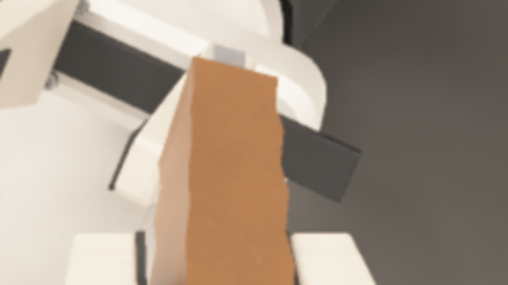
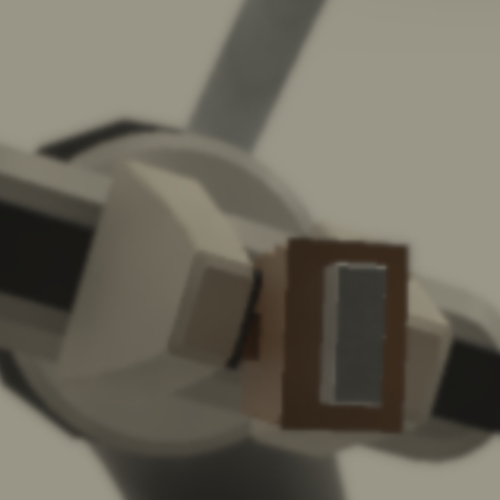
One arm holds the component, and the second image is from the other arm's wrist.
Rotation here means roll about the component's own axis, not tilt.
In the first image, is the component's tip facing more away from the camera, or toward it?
away
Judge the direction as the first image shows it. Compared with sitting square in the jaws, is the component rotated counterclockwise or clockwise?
clockwise
